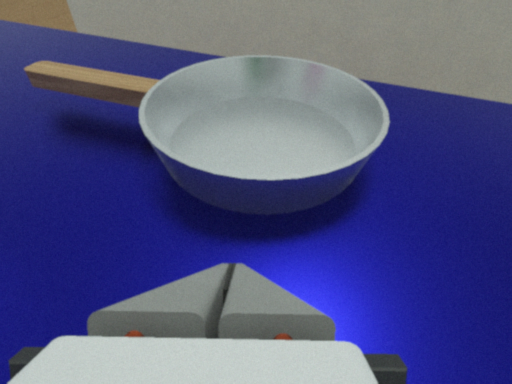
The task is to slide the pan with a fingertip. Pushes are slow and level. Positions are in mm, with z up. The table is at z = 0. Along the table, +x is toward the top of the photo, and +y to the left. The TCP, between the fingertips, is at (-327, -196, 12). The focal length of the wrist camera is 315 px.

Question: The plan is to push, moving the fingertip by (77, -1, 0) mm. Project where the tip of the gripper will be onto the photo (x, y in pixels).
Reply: (240, 167)

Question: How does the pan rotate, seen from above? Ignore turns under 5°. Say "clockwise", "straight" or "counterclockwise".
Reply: straight

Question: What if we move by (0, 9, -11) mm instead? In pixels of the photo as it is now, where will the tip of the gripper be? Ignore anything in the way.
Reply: (215, 282)

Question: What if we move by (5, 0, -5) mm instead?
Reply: (233, 266)
